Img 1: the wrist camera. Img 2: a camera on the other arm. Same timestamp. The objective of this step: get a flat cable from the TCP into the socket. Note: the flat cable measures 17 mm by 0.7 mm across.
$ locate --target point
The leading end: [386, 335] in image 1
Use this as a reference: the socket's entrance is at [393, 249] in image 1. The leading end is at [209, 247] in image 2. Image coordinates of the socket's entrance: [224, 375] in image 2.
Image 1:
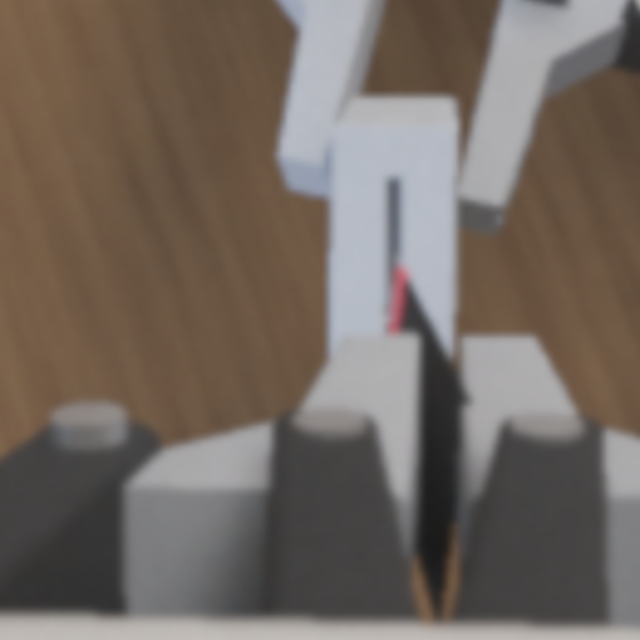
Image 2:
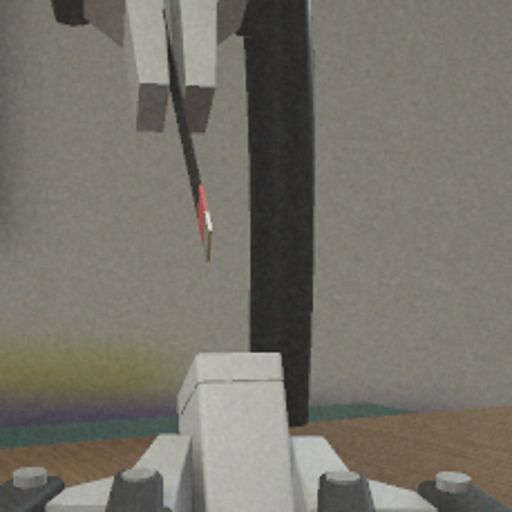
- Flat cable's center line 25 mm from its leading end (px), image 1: [412, 404]
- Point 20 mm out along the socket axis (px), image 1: [386, 286]
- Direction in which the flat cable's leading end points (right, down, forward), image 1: [-0.11, -0.13, 0.99]
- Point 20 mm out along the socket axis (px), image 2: [216, 281]
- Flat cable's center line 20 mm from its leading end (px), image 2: [191, 163]
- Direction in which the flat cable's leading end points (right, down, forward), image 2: [0.20, 0.96, -0.20]
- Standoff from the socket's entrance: 29.2 mm
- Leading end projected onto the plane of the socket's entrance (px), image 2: [219, 380]
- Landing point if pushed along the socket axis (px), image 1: [395, 274]
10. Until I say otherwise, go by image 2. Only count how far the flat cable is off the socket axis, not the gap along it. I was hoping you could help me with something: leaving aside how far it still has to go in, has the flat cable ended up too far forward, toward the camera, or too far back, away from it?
back
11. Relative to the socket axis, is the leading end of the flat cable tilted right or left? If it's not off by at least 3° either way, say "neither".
Right
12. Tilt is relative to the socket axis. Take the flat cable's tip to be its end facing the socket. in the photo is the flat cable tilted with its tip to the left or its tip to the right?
right
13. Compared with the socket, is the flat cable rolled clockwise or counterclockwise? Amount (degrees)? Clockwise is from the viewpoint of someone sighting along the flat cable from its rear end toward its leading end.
Clockwise, 7.0°
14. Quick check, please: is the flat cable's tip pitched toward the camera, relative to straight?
No
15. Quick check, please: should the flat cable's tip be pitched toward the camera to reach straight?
Yes
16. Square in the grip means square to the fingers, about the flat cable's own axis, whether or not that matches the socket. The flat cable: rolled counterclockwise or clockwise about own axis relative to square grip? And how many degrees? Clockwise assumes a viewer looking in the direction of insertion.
Clockwise, 6.9°
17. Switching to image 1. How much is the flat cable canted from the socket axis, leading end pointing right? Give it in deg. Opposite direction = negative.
-7.6
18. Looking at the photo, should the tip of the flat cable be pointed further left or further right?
It should be pointed further right.
